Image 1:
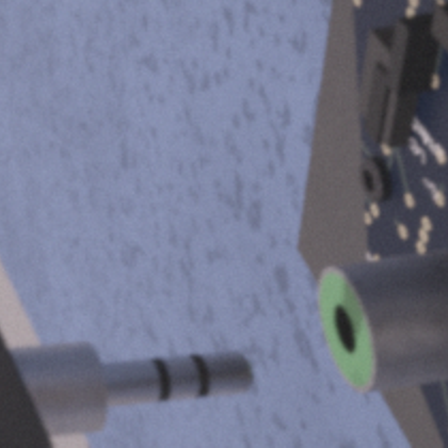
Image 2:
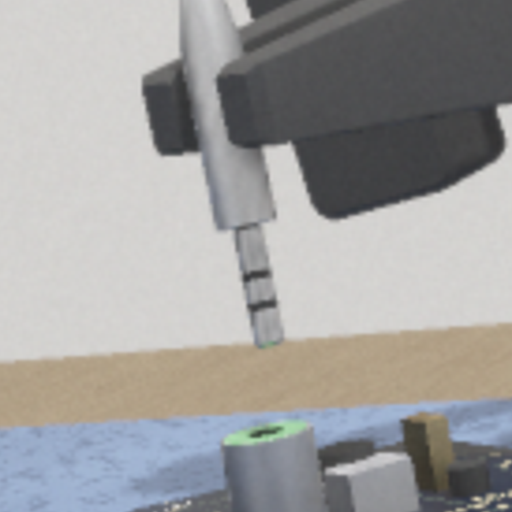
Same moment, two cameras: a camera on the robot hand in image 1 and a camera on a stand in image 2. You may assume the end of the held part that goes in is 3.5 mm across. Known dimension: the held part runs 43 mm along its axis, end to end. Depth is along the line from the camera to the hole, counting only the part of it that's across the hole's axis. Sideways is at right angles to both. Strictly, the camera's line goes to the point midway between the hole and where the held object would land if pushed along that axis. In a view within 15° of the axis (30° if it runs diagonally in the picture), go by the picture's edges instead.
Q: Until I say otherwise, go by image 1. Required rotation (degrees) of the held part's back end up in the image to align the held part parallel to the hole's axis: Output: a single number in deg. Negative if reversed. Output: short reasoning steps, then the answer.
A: Tip at [246, 371]
10 mm back along its center line: [137, 381]
If it were straight, that would be at [133, 389]
The difference has a component of 7.0 px up in the image
At about 12.66 px/mm, that's 7.0 / 12.66 = 0.6 mm
Its back end leans asin(0.6 / 10) = 3° that way, so its tip points down in the image
So: -3
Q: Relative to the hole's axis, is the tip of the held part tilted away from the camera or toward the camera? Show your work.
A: If it were straight, the held part would be seen about 73° from end-on
It's seen about 65° from end-on
Its back end leans 73 - 65 = 8° toward the camera, so its tip points away from the camera
So: away
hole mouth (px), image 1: [345, 329]
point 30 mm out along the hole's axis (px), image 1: [8, 381]
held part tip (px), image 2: [270, 346]
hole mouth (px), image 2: [266, 432]
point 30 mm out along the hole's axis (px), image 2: [222, 172]
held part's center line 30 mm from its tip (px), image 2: [219, 90]
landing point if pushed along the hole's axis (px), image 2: [284, 429]
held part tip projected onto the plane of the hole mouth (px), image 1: [353, 354]
